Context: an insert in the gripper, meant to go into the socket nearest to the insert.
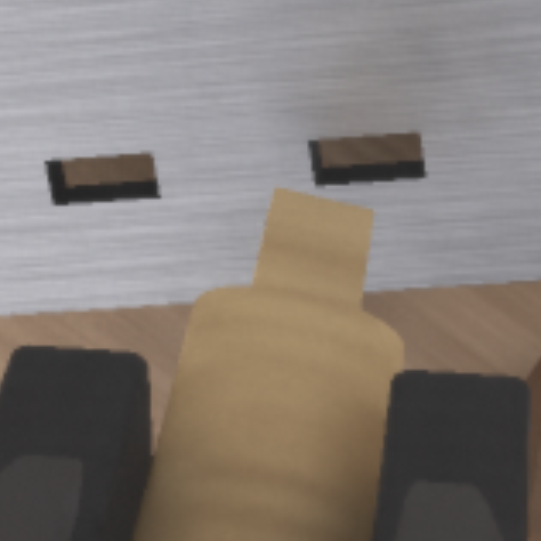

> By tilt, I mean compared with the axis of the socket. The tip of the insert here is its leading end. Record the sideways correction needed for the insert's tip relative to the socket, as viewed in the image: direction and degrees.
Right, 7°
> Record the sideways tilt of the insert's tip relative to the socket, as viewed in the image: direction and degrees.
Left, 7°
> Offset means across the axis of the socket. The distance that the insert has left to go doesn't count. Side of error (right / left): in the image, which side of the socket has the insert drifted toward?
Left
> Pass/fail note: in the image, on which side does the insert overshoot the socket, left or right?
Left
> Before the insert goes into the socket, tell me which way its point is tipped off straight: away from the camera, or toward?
Toward
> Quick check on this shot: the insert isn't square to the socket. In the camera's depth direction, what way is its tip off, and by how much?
Toward the camera, 10°
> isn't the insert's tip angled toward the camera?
yes
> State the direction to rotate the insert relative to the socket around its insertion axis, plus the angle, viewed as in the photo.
counterclockwise, 22°
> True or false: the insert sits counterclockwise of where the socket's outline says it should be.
False.
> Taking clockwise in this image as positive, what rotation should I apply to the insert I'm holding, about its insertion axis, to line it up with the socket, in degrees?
-22°
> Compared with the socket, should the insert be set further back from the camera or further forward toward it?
Further forward
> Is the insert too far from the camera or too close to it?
Too far from the camera, by 3.7 mm.
